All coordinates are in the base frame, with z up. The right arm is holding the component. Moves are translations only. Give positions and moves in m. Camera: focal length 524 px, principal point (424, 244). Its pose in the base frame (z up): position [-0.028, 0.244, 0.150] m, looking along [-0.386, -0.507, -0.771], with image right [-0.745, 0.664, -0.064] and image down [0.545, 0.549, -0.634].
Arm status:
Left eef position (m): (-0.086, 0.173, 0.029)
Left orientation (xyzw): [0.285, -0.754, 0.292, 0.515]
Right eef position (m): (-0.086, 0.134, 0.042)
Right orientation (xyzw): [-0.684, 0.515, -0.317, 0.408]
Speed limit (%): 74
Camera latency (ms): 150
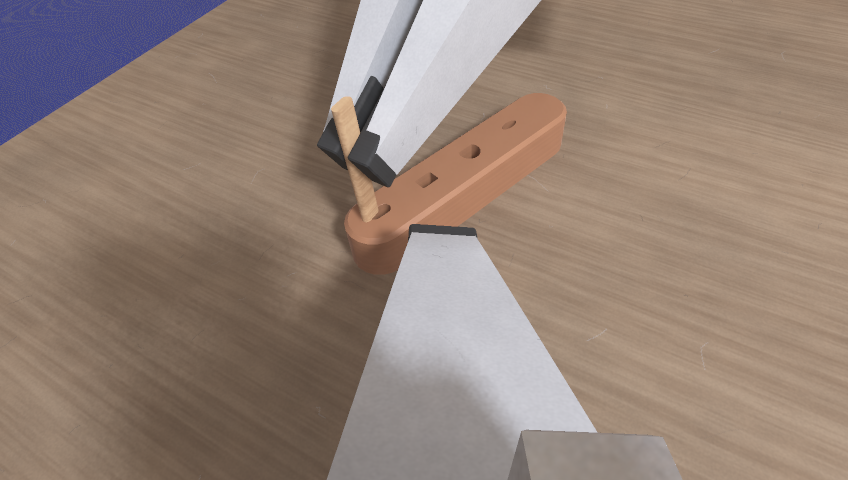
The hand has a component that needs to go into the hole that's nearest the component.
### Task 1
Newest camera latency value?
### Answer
150 ms
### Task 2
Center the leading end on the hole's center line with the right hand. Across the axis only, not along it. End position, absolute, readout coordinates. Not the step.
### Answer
(-0.089, 0.135, 0.042)
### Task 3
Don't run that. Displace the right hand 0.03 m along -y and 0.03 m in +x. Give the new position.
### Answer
(-0.056, 0.104, 0.042)
